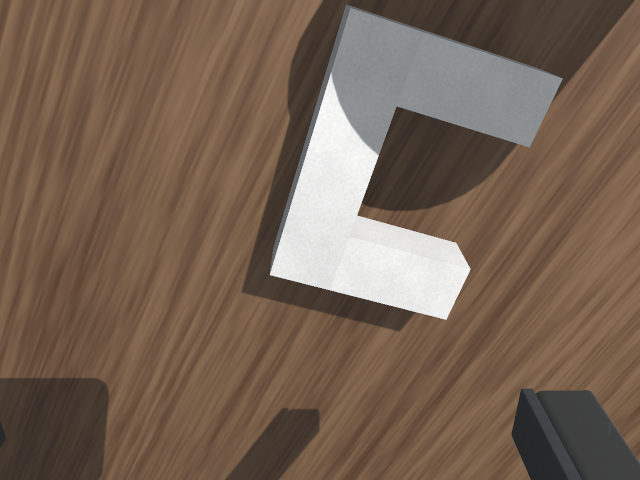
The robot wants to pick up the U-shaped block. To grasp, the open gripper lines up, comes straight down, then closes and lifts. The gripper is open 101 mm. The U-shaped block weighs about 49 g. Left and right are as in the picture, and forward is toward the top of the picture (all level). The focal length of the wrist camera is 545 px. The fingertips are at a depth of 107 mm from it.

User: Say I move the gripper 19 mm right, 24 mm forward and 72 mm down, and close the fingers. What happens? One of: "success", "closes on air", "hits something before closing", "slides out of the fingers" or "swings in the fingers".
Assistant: success
